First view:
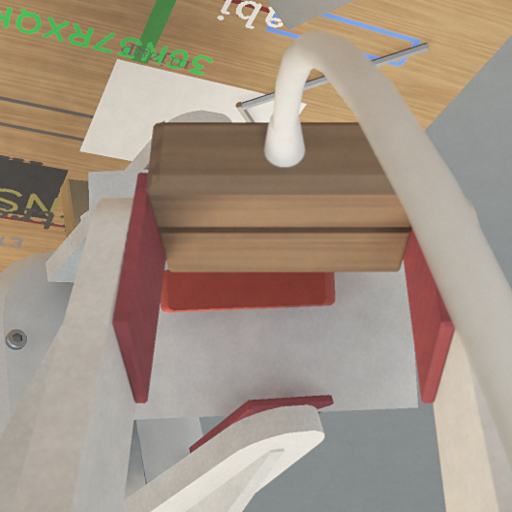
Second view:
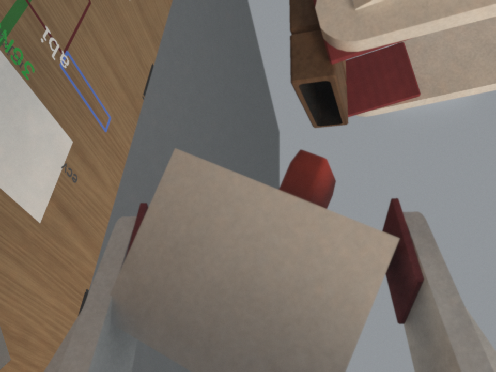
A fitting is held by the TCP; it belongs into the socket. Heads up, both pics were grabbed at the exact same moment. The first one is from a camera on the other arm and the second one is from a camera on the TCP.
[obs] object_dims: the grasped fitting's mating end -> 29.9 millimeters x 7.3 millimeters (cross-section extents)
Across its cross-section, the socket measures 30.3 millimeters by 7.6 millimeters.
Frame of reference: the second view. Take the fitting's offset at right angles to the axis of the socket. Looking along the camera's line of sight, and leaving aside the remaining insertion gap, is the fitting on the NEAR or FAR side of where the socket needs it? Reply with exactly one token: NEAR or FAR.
NEAR
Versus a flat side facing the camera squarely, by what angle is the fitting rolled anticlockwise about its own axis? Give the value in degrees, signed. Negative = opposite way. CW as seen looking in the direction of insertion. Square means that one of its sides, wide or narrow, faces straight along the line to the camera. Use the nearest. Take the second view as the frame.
11
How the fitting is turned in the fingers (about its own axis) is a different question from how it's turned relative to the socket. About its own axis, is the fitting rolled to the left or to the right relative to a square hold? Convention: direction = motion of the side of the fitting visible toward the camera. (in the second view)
left
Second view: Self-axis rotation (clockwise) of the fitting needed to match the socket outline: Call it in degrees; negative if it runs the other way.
-2
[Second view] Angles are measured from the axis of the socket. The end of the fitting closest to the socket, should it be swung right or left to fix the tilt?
It should be swung left.
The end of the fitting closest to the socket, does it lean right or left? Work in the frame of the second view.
It leans right.
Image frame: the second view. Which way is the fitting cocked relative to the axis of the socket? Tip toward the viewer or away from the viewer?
toward
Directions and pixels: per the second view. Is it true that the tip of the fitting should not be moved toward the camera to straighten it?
Yes
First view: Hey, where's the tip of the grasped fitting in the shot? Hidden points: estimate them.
(246, 288)
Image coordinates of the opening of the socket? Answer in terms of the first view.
(284, 239)
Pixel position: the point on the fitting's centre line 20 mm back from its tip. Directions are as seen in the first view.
(251, 286)
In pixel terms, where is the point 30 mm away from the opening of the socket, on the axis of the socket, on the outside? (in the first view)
(284, 316)
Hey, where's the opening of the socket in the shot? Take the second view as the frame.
(322, 106)
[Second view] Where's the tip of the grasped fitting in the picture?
(319, 167)
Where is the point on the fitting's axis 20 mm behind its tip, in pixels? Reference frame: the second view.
(287, 242)
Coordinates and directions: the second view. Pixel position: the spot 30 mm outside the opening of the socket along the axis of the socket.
(326, 217)
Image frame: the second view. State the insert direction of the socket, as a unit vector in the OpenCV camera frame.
[0.01, -0.98, 0.21]
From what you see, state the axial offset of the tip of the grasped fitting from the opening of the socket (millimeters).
18
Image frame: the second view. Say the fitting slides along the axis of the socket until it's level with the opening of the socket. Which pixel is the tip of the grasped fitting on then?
(317, 97)
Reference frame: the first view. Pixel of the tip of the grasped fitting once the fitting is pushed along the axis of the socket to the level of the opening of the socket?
(241, 237)
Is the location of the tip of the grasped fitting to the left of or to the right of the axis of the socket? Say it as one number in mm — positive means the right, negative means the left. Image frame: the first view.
-6
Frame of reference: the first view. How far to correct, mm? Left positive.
-6 mm
